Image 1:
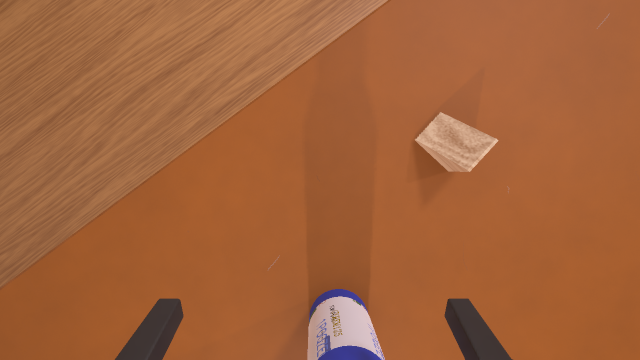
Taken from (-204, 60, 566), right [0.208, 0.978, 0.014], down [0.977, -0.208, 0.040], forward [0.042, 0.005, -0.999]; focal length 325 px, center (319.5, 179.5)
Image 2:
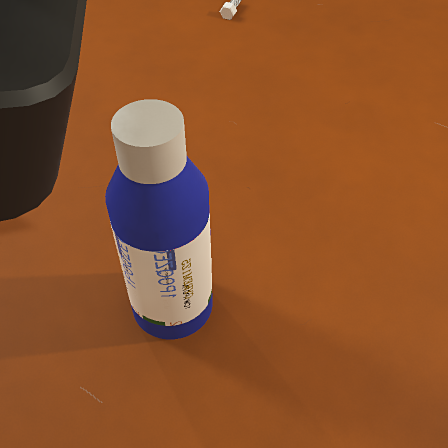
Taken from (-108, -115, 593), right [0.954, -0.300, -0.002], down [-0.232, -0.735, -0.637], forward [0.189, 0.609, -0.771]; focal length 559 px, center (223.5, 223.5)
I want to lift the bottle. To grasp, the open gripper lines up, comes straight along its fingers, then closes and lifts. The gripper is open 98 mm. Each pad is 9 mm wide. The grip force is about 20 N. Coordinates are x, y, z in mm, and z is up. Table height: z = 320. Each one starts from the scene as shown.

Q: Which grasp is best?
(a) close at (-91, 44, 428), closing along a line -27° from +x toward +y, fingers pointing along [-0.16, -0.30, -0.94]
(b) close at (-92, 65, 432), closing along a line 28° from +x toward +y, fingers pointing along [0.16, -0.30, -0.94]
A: (a)

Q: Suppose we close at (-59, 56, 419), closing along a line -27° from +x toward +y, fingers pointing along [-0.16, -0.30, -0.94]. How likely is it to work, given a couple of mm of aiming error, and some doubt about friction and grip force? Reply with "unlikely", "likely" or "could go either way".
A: unlikely

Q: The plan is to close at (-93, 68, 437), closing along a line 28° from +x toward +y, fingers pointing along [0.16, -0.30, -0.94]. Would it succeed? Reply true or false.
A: false

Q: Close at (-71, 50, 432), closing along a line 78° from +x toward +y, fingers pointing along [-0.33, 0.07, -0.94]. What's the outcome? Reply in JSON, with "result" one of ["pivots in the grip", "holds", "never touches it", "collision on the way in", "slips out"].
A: {"result": "slips out"}

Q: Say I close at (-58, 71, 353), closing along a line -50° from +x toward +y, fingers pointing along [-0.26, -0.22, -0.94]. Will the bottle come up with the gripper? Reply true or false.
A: false

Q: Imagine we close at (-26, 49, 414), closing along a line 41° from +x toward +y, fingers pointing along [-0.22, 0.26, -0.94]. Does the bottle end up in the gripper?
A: No.

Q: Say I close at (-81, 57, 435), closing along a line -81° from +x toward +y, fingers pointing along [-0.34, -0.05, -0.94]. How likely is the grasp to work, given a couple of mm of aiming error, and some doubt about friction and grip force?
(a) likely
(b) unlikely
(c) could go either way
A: a
